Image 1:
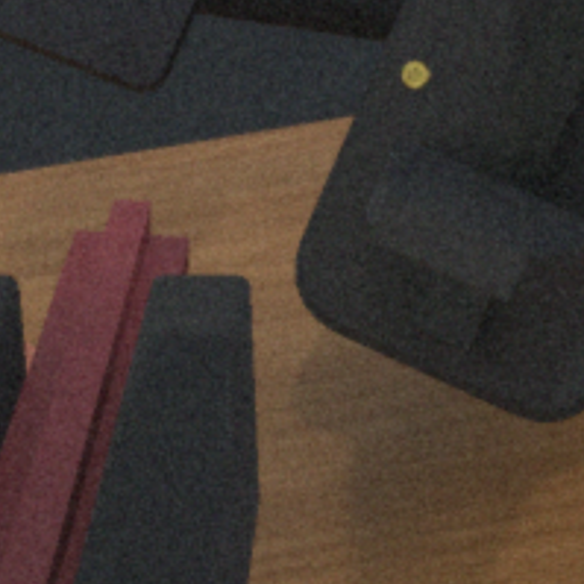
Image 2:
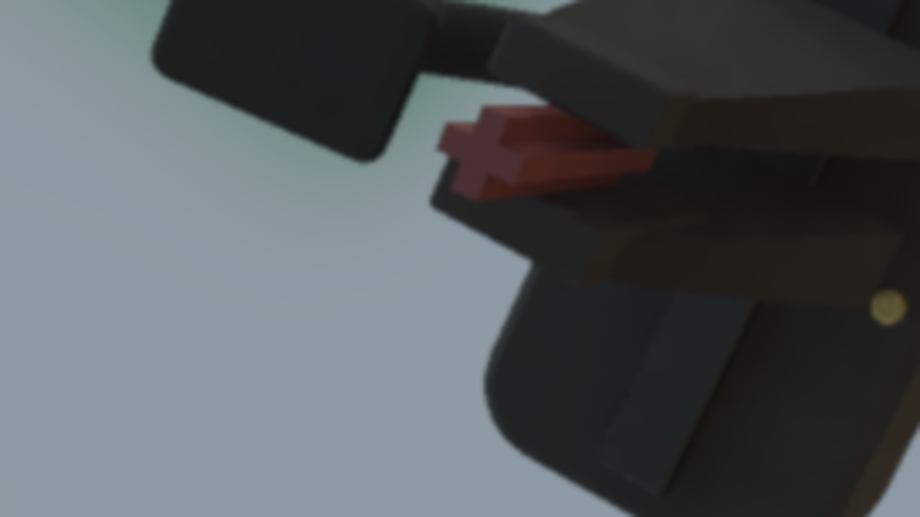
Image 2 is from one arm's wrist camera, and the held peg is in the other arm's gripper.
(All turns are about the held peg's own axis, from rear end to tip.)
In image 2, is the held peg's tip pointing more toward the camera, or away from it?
Toward

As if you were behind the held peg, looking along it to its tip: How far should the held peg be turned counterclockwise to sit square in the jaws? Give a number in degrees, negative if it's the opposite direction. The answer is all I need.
4

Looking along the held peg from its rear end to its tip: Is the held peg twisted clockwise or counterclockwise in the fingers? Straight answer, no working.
Clockwise

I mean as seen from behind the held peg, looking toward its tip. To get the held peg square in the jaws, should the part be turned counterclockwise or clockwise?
Counterclockwise
